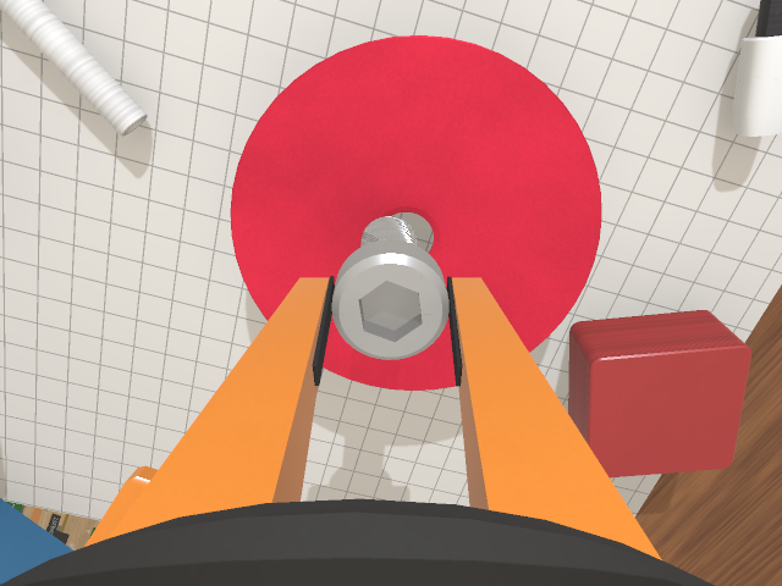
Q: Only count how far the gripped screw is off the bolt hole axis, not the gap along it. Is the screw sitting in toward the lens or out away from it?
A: in
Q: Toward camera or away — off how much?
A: 1.8 mm toward the camera.
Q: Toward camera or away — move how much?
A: 1.8 mm away from the camera.
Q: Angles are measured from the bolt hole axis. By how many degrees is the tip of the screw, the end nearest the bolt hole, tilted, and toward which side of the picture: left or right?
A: 2° to the left
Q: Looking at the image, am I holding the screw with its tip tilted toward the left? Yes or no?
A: Yes
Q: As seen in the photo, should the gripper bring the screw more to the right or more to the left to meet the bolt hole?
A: It should bring it more to the right.
